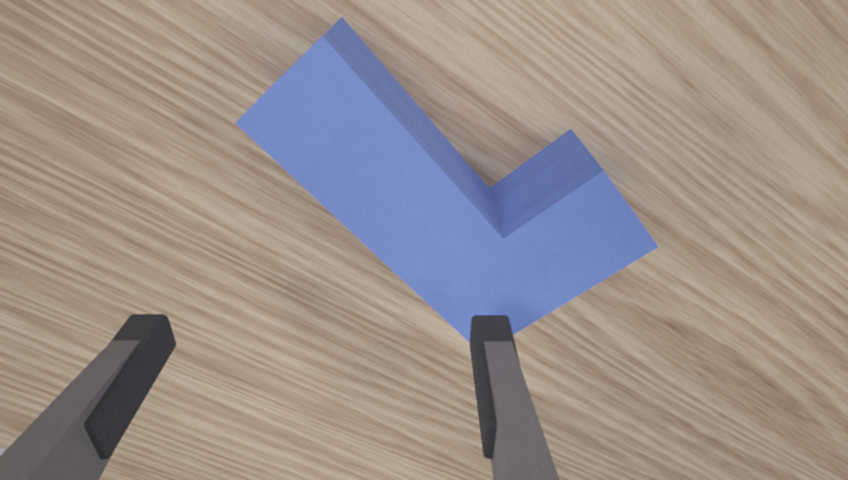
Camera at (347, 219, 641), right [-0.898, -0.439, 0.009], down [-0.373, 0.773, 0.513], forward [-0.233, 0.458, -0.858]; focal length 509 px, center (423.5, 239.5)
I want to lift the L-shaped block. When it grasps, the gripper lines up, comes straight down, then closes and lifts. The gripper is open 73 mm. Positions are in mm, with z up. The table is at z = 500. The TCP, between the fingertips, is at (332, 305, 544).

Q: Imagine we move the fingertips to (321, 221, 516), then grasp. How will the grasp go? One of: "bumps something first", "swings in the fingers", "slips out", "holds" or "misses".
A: bumps something first

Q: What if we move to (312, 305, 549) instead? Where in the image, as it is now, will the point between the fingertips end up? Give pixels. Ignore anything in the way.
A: (397, 373)

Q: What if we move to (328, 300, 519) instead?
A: (357, 264)
